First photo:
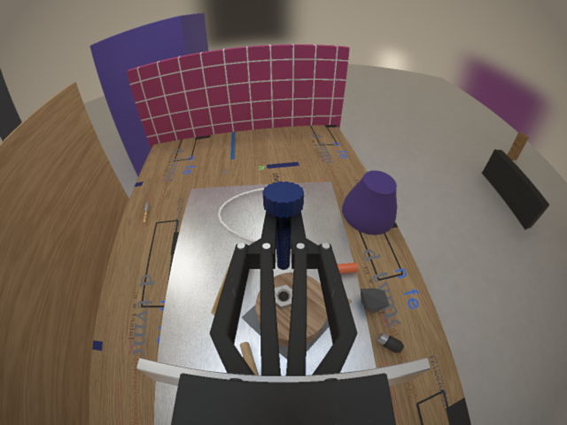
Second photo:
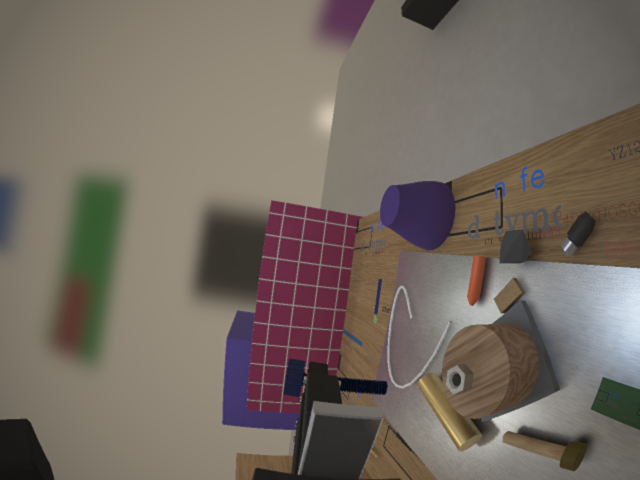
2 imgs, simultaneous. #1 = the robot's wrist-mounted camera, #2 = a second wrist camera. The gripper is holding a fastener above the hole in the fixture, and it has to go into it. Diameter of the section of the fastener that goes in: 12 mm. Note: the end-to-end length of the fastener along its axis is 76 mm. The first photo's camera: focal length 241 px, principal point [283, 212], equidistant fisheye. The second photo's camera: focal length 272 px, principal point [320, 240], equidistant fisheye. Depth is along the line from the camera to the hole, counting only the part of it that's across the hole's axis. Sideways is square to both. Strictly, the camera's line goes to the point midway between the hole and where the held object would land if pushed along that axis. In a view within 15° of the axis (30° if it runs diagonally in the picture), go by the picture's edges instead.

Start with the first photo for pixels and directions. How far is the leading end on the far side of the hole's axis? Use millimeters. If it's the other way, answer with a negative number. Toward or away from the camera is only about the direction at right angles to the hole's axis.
-0.1

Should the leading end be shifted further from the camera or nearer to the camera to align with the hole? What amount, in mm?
Further, 0.1 mm

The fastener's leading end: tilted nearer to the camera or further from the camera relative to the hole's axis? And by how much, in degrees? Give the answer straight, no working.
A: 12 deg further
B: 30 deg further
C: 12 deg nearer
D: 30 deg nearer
C

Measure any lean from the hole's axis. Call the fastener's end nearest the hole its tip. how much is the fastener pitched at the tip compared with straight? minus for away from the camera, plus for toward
+12°

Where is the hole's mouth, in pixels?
[283, 295]

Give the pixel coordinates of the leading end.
[283, 265]

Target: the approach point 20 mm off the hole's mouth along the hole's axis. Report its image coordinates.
[283, 288]

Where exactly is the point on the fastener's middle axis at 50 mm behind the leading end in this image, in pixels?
[283, 221]

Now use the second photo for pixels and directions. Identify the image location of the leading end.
[385, 388]

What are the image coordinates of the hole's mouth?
[455, 380]

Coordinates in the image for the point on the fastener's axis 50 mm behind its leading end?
[321, 381]

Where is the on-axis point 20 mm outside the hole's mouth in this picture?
[438, 382]

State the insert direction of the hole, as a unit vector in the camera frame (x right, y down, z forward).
[0.96, 0.15, 0.22]

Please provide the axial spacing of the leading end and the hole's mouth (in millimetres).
72.6 mm

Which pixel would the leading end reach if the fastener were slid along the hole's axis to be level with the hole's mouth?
[455, 380]

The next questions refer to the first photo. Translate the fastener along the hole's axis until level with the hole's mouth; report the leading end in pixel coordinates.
[283, 295]
